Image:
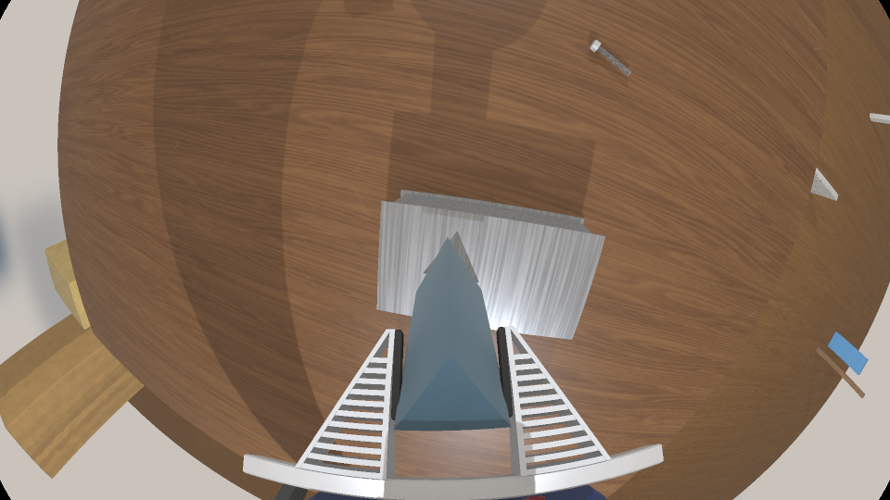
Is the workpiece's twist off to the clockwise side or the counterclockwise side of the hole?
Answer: counterclockwise
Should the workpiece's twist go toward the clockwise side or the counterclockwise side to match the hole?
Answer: clockwise
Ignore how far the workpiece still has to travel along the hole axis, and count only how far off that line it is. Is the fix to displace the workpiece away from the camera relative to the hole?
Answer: Yes
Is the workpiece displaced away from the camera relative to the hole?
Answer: No
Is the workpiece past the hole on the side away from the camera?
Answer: No
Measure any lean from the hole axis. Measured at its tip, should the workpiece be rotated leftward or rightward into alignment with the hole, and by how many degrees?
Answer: Rightward, 7.3°
